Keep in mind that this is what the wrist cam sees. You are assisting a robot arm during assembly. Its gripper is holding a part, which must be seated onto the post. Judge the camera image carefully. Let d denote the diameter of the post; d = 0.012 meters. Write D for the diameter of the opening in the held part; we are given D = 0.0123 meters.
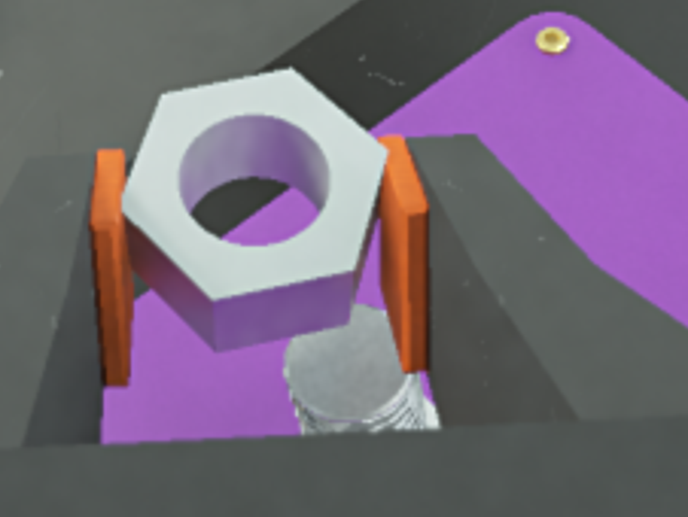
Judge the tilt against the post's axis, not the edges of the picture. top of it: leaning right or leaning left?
right

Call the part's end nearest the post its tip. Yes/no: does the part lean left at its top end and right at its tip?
no

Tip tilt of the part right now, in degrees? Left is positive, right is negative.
+8°

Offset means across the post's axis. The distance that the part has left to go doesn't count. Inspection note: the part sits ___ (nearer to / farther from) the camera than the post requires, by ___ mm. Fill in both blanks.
Farther from, 6.6 mm

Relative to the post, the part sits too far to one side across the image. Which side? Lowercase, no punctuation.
left

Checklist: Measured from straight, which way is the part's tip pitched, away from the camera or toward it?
The tip is pitched 5° away from the camera.

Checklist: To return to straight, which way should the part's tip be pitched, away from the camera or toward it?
The tip should be pitched 5° toward the camera.

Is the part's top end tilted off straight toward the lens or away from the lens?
Toward the lens, 5 degrees.
